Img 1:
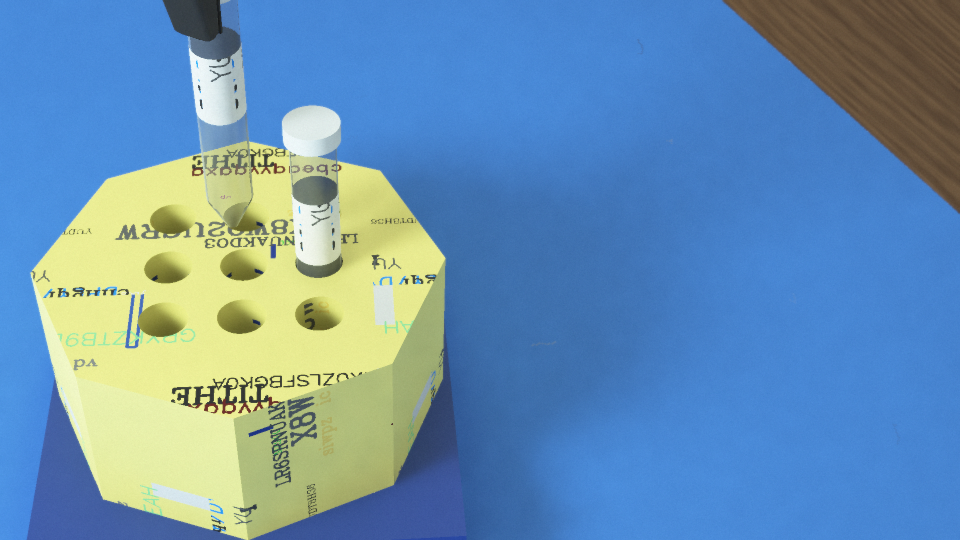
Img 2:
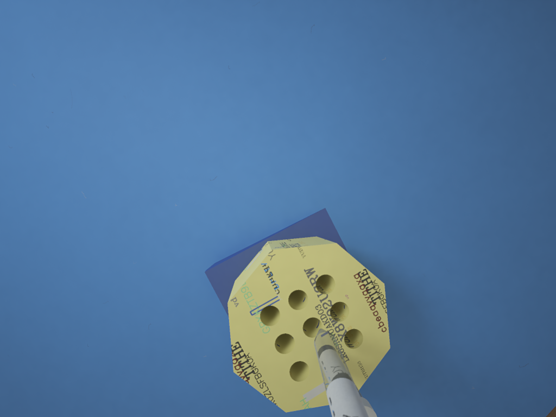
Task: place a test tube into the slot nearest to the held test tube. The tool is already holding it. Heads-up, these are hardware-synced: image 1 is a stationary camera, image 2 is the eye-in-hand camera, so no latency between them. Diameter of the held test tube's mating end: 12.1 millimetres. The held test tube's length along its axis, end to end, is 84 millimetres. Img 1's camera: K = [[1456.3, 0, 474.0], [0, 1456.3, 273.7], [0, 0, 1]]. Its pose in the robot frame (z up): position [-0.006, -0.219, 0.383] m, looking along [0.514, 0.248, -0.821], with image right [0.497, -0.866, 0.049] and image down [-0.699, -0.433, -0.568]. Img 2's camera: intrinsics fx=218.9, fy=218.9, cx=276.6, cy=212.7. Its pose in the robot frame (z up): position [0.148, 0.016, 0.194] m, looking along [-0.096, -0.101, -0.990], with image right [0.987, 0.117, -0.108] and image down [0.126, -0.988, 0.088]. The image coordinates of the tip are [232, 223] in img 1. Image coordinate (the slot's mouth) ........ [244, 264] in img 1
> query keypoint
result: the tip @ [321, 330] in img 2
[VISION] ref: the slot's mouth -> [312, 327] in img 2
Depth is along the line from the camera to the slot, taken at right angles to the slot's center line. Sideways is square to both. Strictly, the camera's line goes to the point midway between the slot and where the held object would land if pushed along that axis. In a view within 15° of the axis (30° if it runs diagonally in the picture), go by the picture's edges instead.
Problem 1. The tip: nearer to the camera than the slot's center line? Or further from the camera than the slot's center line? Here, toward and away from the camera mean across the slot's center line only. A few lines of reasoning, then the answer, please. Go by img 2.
Img 2: tip at [321, 330], slot at [312, 327]
Img 1: tip at [232, 223], slot at [244, 264]
Let g be the gap along the axis, d the offset away from img 2's camera, and s the offset to the right in img 2
s ≈ 3.6 mm
In img 2 it looks 3.8 mm out along the axis: 0.5 g + 0.87 d - 0.02 s = 3.8
In img 1 it looks 11.2 mm out along the axis: 0.75 g - 0.06 d + 0.66 s = 11.2
Solving: g = 11.6 mm, d = -2.2 mm
=> nearer
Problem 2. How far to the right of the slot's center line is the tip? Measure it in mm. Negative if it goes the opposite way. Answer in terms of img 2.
3.6
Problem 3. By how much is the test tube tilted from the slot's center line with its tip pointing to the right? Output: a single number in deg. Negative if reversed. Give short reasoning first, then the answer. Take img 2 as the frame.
Tip at [321, 330]
30 mm back along its center line: [334, 370]
If it were straight, that would be at [340, 365]
The difference has a component of 7.9 px to the left
At about 2.24 px/mm, that's 7.9 / 2.24 = 3.5 mm
Its rear end leans asin(3.5 / 30) = 7° that way, so its tip points to the right
=> 7
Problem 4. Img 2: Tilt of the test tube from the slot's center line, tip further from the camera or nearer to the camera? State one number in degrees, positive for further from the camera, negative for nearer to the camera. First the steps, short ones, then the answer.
If it were straight, the test tube would be seen about 31° from end-on
It's seen about 33° from end-on
Its rear end leans 33 - 31 = 2° further from the camera, so its tip points nearer to the camera
=> -2
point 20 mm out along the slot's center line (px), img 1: [238, 207]
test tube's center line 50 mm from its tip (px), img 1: [218, 81]
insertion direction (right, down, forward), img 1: [-0.03, 0.74, 0.67]
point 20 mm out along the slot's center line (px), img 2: [321, 345]
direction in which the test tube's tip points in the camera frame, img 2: [0.00, -0.05, 1.00]
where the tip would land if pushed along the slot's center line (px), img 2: [315, 321]
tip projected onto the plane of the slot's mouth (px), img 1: [236, 256]
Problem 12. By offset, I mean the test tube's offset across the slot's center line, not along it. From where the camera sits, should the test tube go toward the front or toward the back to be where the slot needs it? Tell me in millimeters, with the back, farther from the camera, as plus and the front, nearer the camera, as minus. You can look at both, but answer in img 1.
-3.8 mm
